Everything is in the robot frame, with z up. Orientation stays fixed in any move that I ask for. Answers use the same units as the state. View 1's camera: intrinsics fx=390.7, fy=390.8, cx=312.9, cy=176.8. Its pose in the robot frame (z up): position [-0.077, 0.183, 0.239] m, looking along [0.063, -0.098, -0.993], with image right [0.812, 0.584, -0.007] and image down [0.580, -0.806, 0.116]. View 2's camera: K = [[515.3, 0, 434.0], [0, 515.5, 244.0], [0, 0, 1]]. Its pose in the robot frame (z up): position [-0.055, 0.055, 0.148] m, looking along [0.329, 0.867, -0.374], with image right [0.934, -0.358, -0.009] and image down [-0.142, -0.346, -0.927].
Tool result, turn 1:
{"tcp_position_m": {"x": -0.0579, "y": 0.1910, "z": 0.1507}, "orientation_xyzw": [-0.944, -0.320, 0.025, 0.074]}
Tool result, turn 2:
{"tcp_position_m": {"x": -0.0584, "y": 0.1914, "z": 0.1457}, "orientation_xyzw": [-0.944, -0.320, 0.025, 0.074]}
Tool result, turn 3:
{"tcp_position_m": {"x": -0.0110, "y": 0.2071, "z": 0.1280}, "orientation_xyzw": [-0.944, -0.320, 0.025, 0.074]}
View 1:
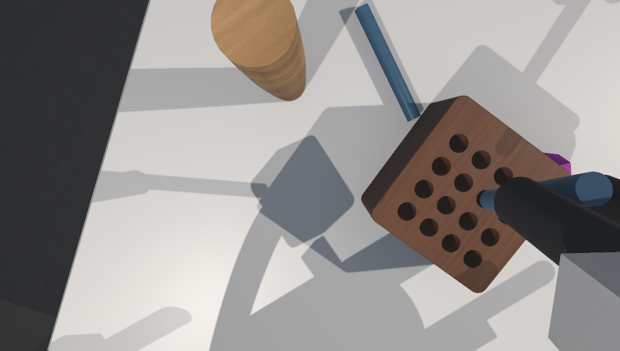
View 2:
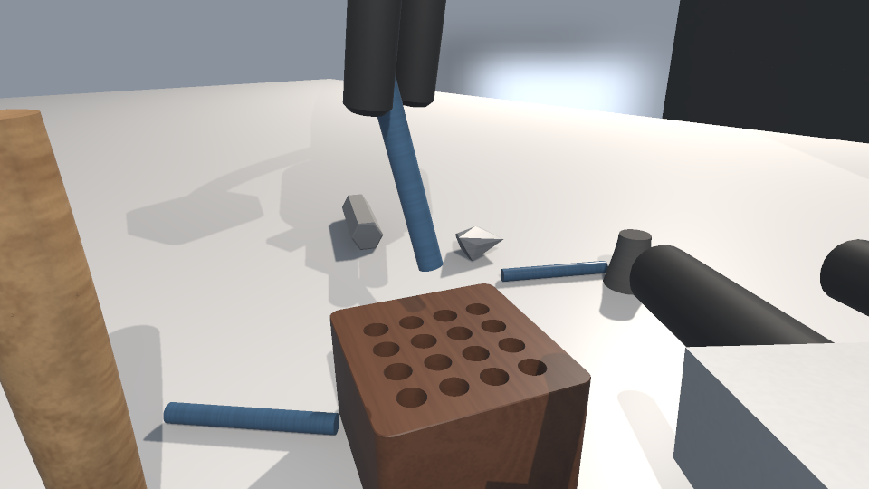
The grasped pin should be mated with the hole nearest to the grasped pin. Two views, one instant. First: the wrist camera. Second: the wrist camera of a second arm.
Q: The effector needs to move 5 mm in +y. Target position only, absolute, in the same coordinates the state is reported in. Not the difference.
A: {"x": -0.0110, "y": 0.2121, "z": 0.1280}
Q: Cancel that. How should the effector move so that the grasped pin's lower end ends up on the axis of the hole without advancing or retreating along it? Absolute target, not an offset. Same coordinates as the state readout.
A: {"x": -0.0131, "y": 0.2099, "z": 0.1280}
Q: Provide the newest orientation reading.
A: [-0.944, -0.320, 0.025, 0.074]
